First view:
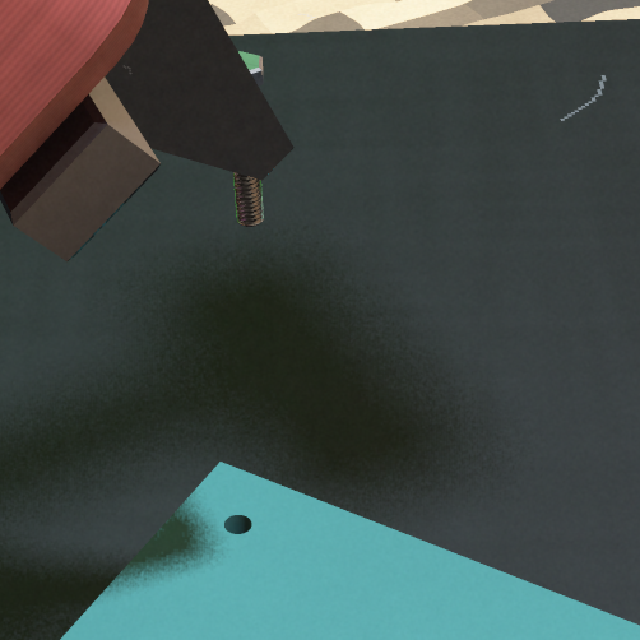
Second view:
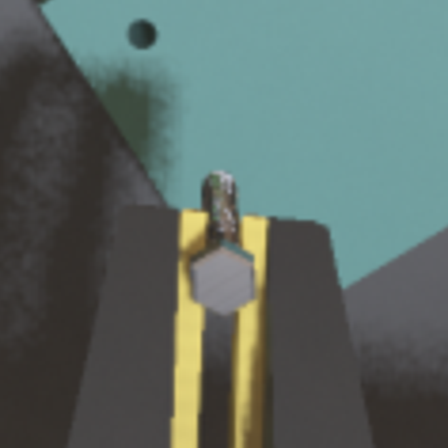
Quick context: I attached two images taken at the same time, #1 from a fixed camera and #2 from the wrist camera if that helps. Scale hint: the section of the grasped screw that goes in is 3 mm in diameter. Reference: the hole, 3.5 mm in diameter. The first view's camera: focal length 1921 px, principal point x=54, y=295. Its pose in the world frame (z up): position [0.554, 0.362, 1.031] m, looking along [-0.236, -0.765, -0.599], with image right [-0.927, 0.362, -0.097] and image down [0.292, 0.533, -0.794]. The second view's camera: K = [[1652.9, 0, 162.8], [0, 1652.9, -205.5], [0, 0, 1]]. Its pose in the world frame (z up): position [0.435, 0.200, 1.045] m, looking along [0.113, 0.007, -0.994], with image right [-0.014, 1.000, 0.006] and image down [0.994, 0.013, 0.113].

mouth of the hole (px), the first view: x=238, y=524
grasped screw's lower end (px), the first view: x=250, y=219
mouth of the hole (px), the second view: x=142, y=34
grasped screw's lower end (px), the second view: x=219, y=186
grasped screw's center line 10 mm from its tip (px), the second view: x=221, y=233
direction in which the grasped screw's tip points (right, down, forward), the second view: [0.02, -0.13, 0.99]
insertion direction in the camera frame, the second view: [-0.01, -0.11, 0.99]
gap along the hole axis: 51 mm
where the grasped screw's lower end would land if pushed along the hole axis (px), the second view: x=201, y=30
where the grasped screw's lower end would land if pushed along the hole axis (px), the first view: x=265, y=557

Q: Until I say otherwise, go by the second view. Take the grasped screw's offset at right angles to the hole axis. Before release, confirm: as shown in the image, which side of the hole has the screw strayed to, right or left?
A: Right

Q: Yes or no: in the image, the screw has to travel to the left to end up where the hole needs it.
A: Yes

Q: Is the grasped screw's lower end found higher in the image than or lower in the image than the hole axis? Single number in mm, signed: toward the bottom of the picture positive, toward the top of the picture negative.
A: 0

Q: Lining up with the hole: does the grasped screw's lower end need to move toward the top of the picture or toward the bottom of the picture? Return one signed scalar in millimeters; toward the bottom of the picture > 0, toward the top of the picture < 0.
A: 0
